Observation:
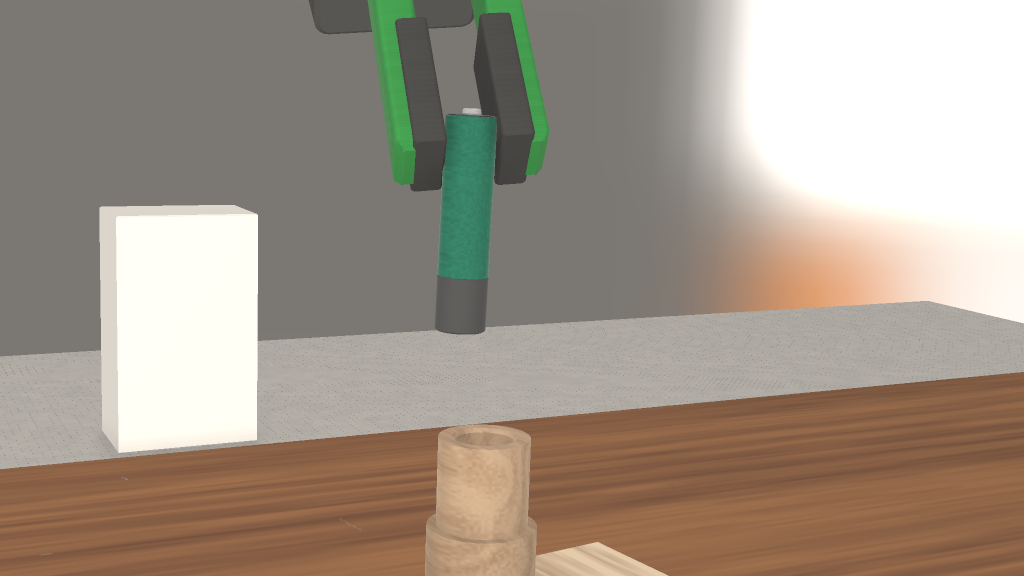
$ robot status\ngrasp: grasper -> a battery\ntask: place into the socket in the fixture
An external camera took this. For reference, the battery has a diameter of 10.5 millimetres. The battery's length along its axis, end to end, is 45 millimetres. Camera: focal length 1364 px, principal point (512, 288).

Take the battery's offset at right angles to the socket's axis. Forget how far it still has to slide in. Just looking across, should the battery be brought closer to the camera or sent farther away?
farther away
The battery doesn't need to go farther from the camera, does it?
Yes, it does.
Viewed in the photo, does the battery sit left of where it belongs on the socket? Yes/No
Yes
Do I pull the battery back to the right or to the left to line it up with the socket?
right
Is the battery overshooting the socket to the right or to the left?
left
